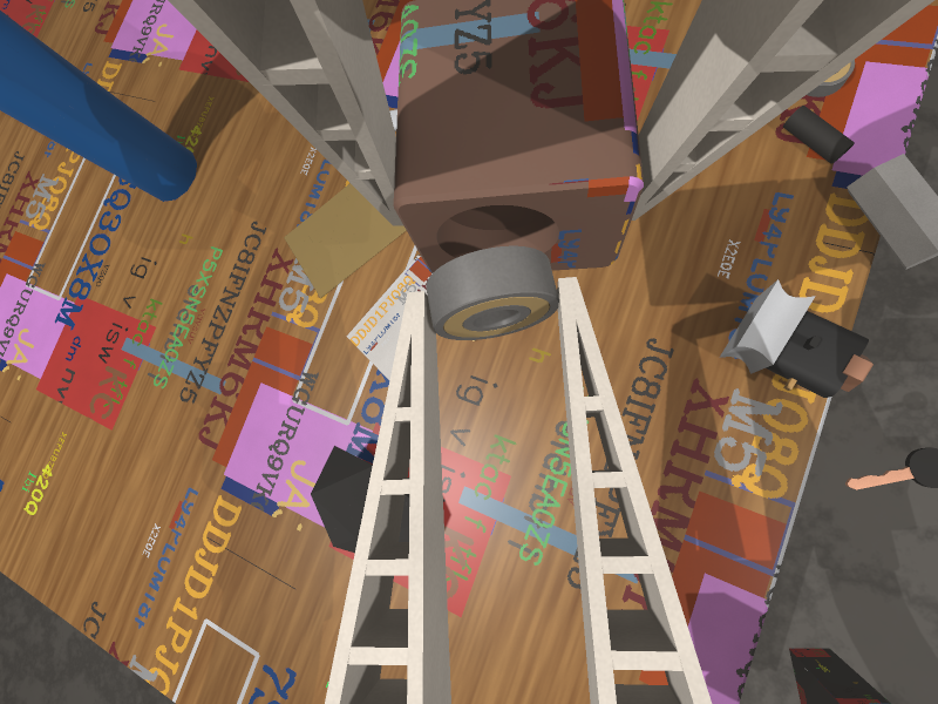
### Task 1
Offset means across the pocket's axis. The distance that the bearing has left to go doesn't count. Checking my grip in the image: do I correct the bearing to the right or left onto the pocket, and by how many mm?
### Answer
Right, 2.5 mm
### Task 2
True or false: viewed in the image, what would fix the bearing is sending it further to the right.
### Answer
True
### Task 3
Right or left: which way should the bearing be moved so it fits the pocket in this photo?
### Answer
right
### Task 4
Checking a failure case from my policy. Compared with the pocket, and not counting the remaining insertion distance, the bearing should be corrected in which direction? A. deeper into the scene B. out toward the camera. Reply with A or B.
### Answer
A
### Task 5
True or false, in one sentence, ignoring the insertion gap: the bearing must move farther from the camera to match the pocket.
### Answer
True, it must move farther from the camera.
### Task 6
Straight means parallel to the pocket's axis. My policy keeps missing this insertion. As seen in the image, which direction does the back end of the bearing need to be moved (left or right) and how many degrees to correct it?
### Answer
Left, 11 degrees
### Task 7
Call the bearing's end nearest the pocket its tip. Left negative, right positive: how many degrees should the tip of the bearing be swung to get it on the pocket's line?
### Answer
11°
